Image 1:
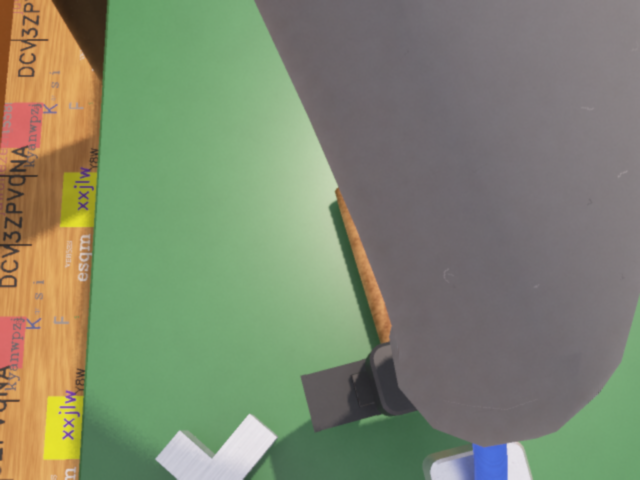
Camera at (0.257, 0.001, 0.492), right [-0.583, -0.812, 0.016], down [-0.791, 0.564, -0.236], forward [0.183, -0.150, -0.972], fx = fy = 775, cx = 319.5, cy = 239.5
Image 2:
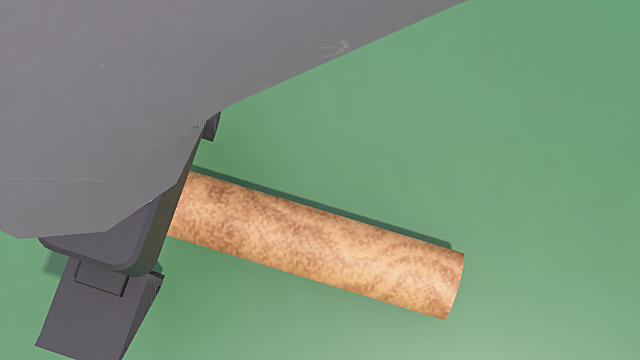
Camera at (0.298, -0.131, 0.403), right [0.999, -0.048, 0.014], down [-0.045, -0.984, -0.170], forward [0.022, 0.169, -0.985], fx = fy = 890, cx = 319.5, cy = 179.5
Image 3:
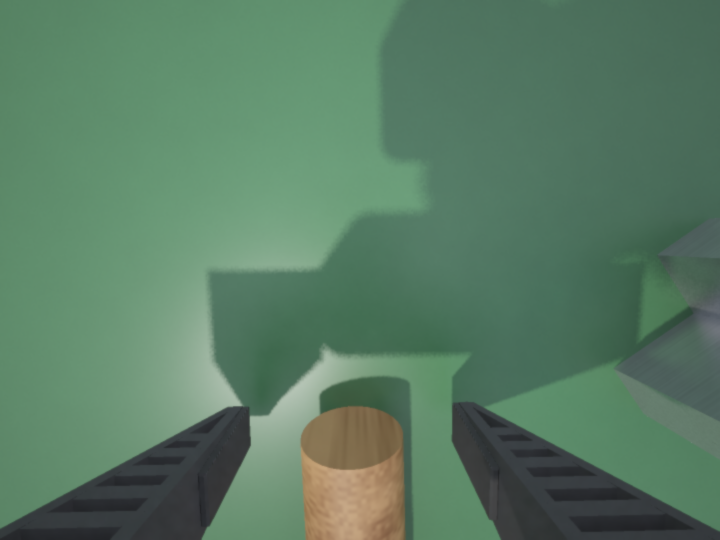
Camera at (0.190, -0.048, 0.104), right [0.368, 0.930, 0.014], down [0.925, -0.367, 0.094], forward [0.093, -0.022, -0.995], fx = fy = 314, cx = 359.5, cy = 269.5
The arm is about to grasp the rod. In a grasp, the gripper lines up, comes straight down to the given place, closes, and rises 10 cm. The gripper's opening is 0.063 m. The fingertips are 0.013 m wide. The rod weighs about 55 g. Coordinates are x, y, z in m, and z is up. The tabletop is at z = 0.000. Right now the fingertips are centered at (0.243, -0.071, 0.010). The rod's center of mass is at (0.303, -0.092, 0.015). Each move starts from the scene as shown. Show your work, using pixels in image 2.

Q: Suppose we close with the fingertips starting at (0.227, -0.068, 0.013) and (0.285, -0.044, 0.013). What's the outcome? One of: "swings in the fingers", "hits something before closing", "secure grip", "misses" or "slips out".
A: Open fingertips: (140, 198) and (269, 138)
Their height above the table: 0.013 m
Way in: clear.
The fingers overlap it by 0.017 m from their tips.
They meet a corner or a slope.
That's too steep for friction to hold.
Answer: slips out

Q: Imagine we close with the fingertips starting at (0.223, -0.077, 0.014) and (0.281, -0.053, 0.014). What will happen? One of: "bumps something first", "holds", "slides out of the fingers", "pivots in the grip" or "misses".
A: Open fingertips: (130, 219) and (260, 159)
Their height above the table: 0.014 m
Way in: clear.
The fingers overlap it by 0.017 m from their tips.
They meet a corner or a slope.
That's too steep for friction to hold.
Answer: slides out of the fingers

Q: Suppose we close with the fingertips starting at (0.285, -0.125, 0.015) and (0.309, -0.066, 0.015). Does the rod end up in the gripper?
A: Open fingertips: (274, 321) and (323, 185)
Their height above the table: 0.015 m
Way in: clear.
The fingers overlap it by 0.015 m from their tips.
Width at the pads: 0.029 m
Once gripped, the pads press on it head-on.
Weight: about 55 g
Center of mass: (312, 243), 0.004 m horizontally from the middle of where it's gripped
The pads can hold that.
Answer: Yes.

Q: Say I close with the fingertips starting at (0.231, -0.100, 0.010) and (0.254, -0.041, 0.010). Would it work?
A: Open fingertips: (151, 270) and (199, 137)
Their height above the table: 0.010 m
Way in: clear.
The fingers overlap it by 0.020 m from their tips.
Width at the pads: 0.029 m
Once gripped, the pads press on it head-on.
Weight: about 55 g
Center of mass: (312, 243), 0.062 m horizontally from the middle of where it's gripped
The pads can hold that.
Answer: Yes.
